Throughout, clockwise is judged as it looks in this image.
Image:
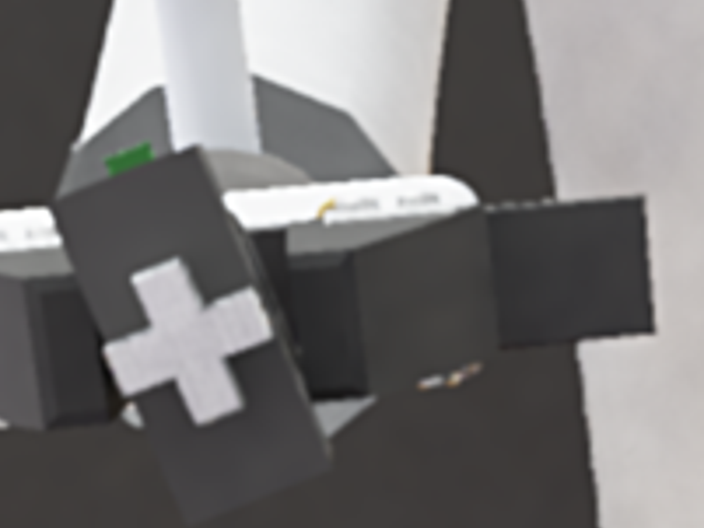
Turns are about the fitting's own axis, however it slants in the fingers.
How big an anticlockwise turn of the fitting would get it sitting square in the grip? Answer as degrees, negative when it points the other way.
-16
